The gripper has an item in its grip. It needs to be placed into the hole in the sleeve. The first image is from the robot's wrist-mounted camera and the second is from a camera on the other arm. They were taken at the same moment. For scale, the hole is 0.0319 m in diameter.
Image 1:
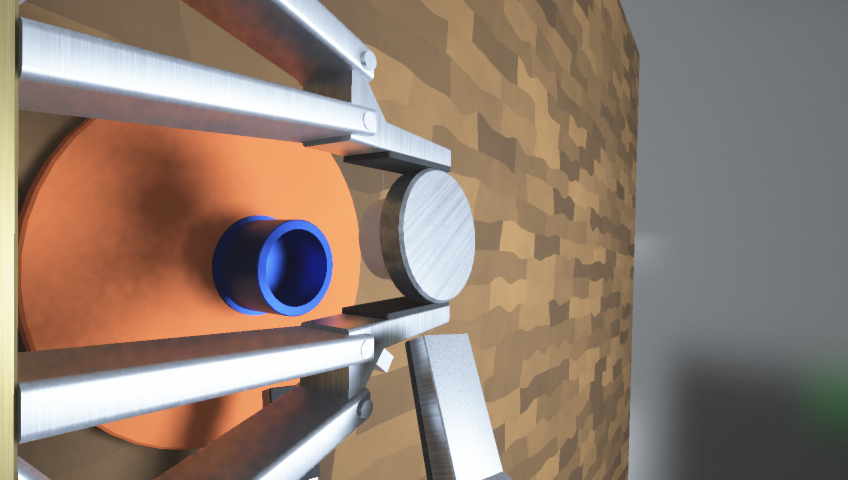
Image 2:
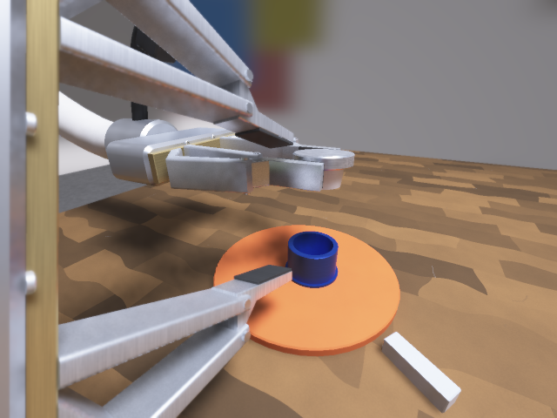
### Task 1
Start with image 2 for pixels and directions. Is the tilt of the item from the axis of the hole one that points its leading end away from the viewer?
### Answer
No
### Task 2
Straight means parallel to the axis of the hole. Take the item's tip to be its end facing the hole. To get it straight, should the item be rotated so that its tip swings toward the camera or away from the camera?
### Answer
Away from the camera
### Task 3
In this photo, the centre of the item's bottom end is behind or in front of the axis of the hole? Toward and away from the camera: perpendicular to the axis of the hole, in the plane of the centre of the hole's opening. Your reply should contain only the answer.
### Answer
Behind
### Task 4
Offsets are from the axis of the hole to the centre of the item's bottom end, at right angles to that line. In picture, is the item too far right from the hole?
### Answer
Yes
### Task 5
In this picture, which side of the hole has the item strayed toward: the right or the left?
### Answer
It has strayed toward the right.
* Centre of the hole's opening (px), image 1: (298, 267)
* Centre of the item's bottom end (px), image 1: (386, 239)
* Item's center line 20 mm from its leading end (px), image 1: (433, 235)
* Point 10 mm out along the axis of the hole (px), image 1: (315, 269)
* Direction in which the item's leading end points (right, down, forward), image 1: [-0.81, 0.06, 0.58]
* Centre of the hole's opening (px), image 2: (312, 243)
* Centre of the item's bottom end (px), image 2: (321, 184)
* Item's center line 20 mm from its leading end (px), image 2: (322, 158)
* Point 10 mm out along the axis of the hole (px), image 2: (313, 232)
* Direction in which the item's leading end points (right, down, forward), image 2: [0.00, 0.94, 0.35]
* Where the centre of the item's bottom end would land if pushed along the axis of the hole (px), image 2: (317, 236)
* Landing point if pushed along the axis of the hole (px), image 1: (299, 237)
